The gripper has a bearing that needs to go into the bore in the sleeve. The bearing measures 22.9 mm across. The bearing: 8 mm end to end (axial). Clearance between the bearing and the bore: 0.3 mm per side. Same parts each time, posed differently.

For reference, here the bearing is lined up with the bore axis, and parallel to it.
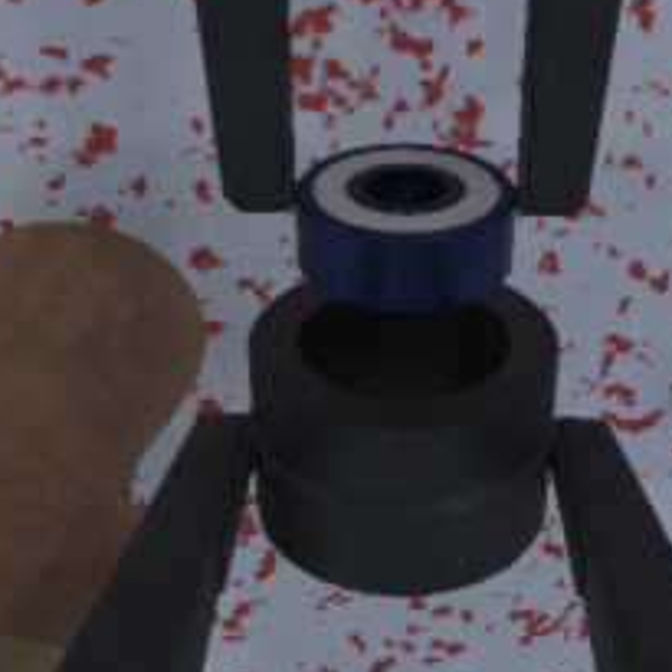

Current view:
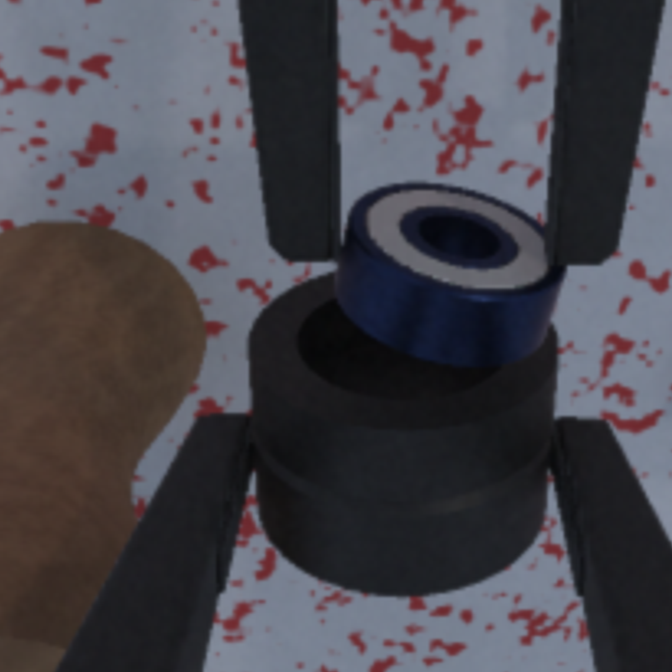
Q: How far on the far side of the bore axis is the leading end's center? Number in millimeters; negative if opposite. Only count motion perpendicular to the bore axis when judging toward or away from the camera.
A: -4.0
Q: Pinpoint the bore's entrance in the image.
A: (404, 338)

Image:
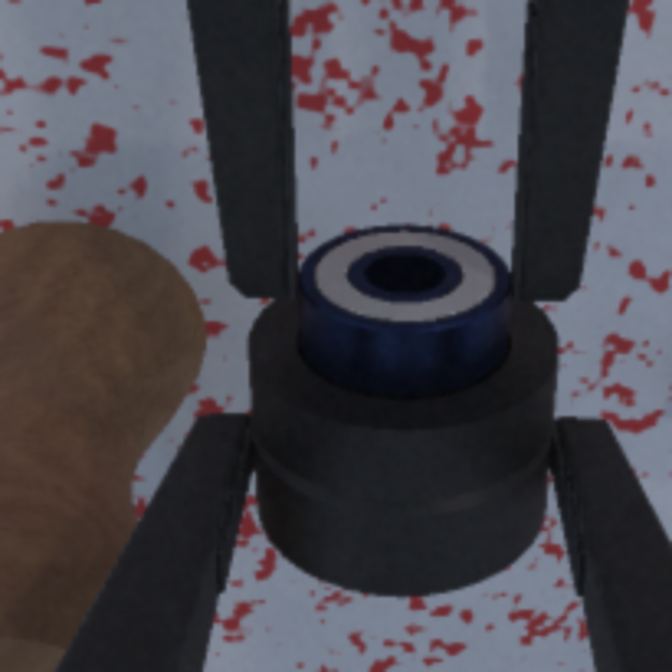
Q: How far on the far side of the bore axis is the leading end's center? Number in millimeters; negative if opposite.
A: +0.1
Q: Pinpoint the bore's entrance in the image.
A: (404, 338)

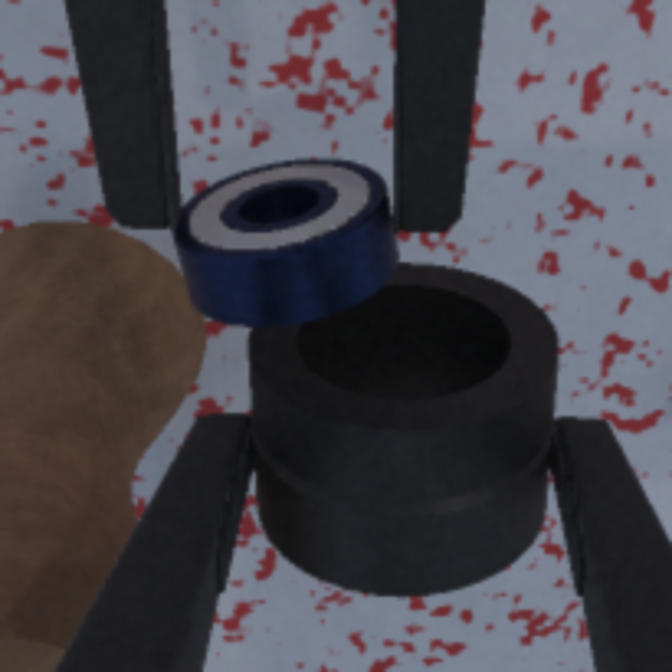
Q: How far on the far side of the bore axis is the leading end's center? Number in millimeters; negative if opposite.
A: +1.3
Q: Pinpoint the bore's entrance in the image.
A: (404, 338)
